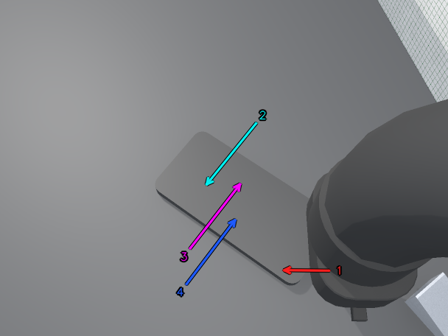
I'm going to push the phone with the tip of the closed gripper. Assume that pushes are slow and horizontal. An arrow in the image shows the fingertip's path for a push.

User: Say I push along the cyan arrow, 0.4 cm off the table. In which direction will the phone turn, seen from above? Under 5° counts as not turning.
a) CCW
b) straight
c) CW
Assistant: a
